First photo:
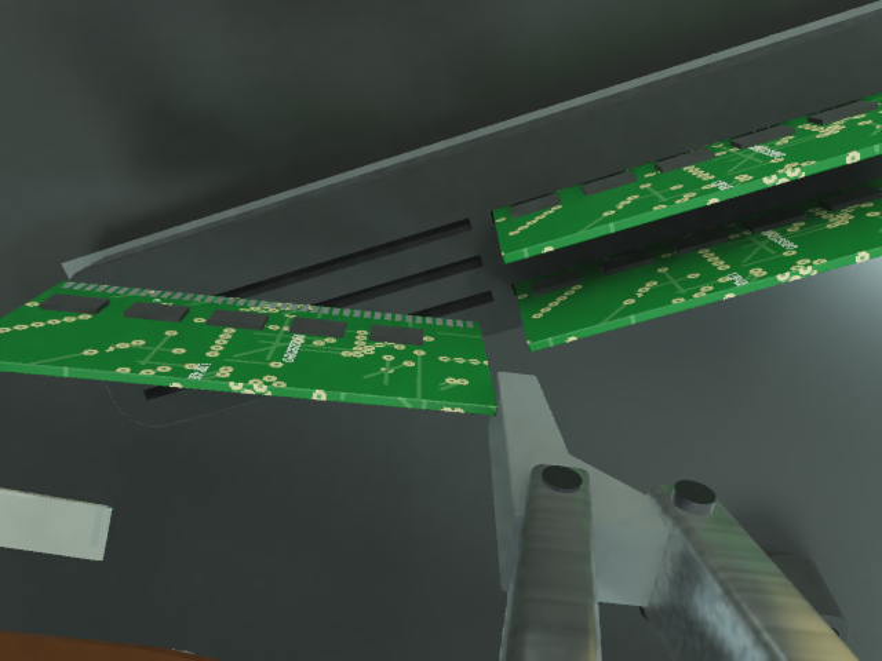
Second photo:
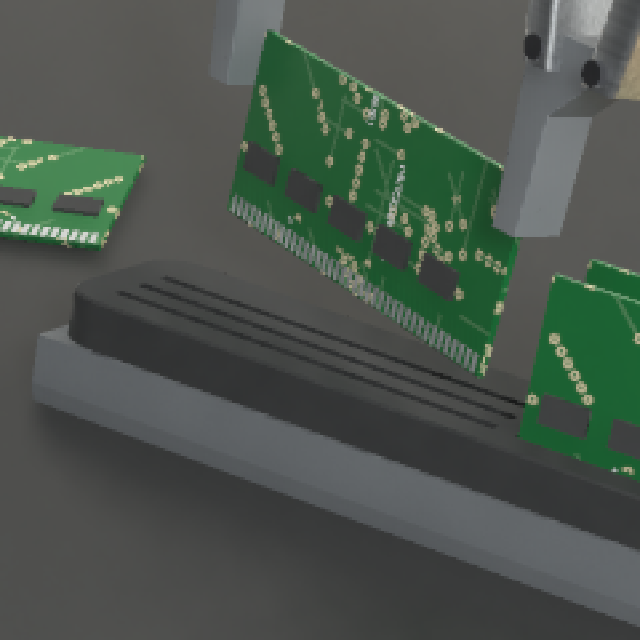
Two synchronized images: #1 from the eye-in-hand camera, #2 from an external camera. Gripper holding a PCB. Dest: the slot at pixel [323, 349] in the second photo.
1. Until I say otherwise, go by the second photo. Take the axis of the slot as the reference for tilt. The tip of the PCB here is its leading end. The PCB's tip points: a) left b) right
a
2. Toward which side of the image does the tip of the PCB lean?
Left
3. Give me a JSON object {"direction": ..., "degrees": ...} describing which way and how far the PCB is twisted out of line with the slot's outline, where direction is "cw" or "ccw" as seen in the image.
{"direction": "cw", "degrees": 24}
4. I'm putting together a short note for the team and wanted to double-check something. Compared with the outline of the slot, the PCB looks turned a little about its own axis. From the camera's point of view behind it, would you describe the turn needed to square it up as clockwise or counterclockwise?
Counterclockwise
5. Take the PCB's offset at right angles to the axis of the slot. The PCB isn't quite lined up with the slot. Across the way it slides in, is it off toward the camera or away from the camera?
away
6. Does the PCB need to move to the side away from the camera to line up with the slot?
No
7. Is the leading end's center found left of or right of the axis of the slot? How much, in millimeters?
right, 2.7 mm
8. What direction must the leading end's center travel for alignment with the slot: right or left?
left
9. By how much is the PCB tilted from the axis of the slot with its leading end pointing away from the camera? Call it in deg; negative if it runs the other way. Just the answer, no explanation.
1
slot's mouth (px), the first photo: [298, 314]
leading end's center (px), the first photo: [274, 305]
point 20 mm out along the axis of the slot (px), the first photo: [275, 352]
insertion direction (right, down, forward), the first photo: [0.02, -0.38, 0.93]
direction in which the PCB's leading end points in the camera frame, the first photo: [-0.03, -0.36, 0.93]
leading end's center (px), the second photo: [349, 290]
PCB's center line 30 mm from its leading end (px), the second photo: [386, 138]
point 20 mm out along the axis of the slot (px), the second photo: [342, 248]
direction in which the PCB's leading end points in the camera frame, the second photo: [-0.27, 0.88, 0.38]
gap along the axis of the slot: 10.7 mm
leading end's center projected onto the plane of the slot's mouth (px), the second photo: [339, 343]
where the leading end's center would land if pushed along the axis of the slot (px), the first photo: [287, 288]
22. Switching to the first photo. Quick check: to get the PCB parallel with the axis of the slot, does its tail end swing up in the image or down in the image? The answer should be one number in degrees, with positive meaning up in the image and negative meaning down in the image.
-1
